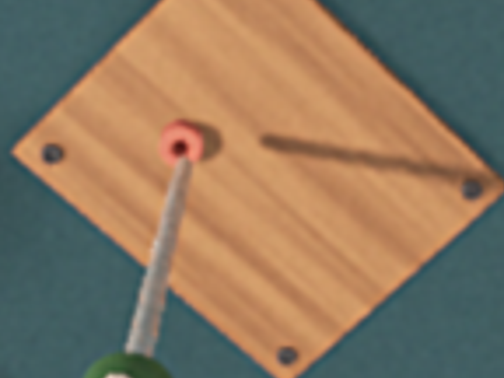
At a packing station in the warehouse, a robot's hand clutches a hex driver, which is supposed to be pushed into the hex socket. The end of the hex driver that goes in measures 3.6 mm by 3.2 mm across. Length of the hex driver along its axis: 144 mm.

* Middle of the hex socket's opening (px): (180, 148)
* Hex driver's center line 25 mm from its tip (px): (171, 221)
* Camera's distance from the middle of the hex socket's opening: 26.6 cm
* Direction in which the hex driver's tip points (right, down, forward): [0.02, -0.35, 0.94]
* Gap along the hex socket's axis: 13.1 mm
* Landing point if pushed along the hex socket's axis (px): (187, 139)
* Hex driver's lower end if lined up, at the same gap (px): (177, 174)
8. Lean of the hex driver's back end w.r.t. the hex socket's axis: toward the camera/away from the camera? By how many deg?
1° away
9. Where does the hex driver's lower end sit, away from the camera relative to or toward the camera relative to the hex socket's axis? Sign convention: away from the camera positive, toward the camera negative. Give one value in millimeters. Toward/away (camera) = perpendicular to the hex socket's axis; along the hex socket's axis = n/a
-2.2
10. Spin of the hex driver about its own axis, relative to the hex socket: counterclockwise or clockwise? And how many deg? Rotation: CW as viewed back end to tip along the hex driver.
Hard to tell from this view: probably between 6° clockwise and 42° counterclockwise. I'd look again from closer, or from another side.
